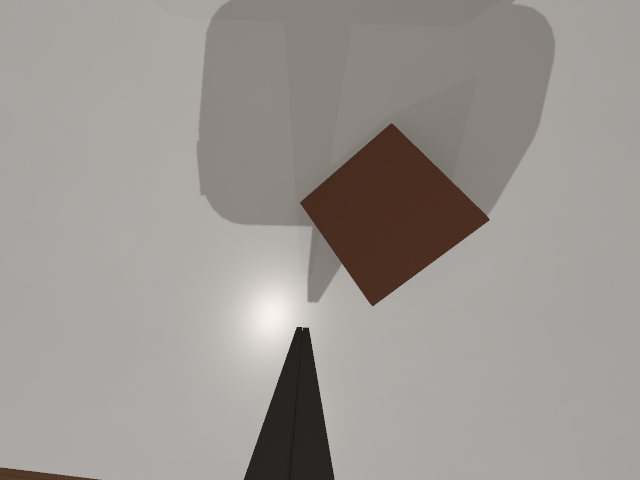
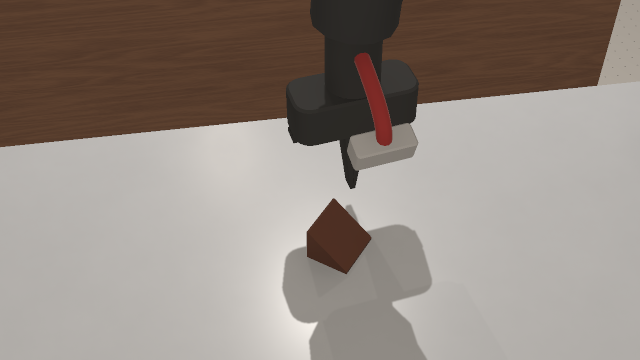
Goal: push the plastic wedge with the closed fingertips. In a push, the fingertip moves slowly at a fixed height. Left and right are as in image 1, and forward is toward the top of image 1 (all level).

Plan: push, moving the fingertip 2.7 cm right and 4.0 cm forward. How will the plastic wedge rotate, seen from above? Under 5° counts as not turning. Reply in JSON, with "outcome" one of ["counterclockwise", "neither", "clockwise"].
{"outcome": "neither"}
